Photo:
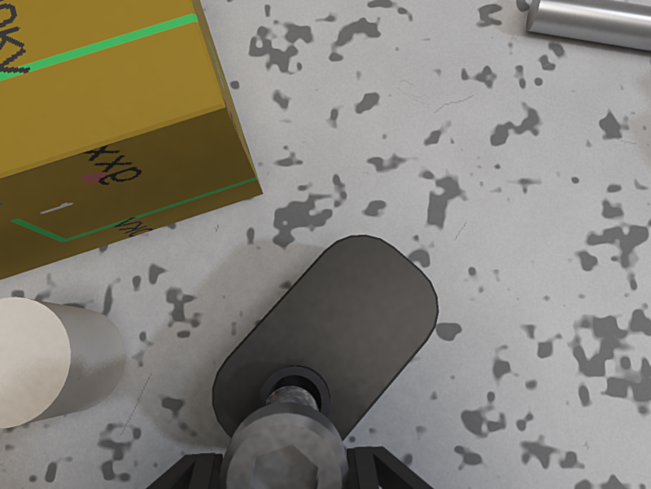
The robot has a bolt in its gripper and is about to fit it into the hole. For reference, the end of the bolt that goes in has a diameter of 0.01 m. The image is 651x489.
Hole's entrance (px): [294, 403]
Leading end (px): [290, 413]
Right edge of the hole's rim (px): [321, 403]
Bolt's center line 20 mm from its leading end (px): [287, 451]
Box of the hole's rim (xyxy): [267, 375, 321, 431]
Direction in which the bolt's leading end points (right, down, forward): [-0.04, 0.06, 1.00]
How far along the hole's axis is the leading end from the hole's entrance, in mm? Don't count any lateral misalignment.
Can't tell exactly when looking along the axis: probably 6 to 17 mm. A side view would settle it.
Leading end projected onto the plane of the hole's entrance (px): [294, 407]
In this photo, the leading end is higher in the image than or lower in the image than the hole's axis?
Lower
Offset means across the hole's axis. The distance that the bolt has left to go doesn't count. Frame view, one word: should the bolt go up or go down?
up
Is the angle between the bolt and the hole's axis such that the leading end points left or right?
Left
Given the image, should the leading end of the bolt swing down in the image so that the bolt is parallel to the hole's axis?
Yes
